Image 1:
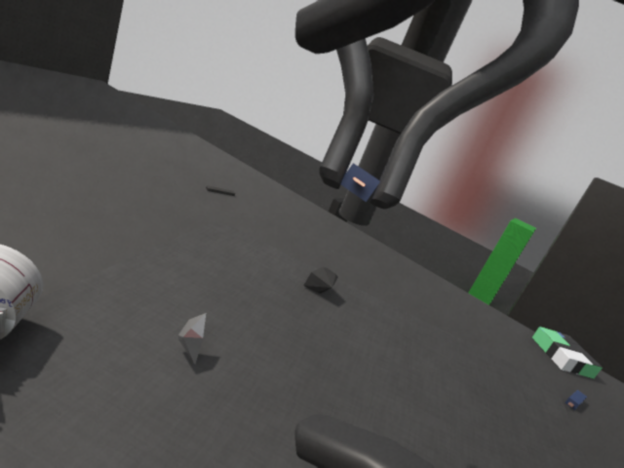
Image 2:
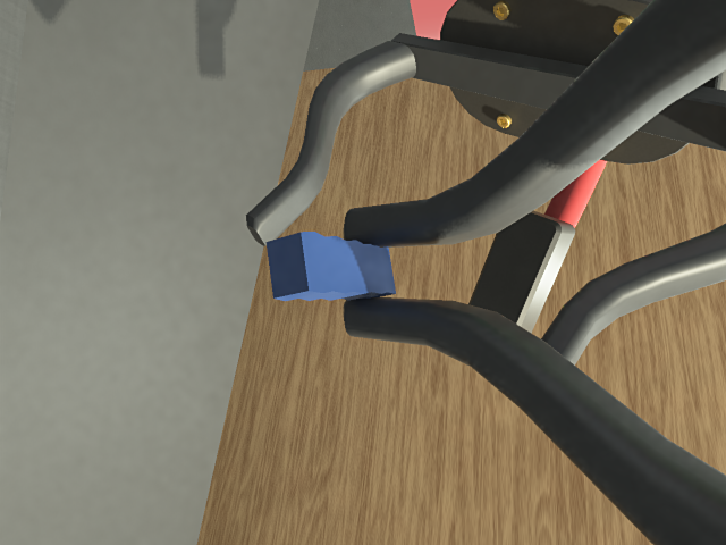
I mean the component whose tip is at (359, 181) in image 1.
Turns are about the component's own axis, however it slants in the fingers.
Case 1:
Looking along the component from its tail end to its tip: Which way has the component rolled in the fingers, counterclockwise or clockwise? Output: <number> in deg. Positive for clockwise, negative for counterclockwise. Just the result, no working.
-11

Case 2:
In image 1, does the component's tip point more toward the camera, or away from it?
toward
